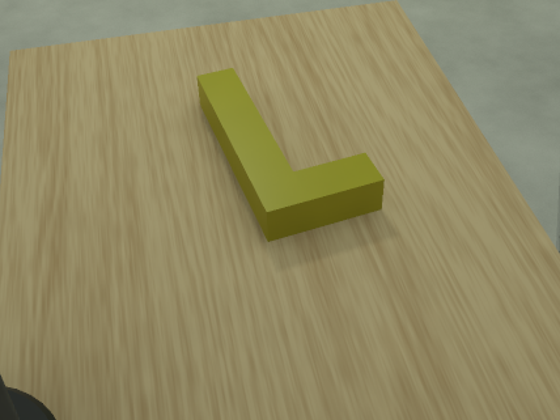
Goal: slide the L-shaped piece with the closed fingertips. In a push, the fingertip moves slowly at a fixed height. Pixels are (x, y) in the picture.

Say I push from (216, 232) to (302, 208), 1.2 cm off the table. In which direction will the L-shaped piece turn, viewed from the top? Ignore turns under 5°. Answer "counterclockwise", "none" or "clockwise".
counterclockwise
